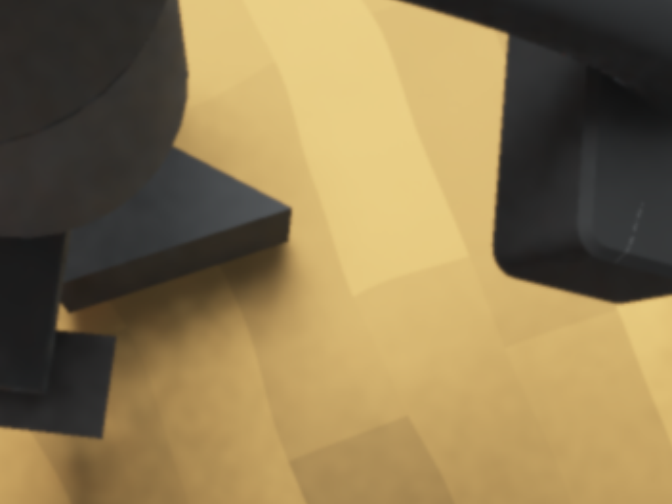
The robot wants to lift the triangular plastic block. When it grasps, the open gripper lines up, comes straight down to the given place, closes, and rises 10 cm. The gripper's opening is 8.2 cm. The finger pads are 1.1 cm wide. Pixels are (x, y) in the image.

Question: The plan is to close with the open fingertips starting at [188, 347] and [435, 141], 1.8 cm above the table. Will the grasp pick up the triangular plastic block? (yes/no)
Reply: no
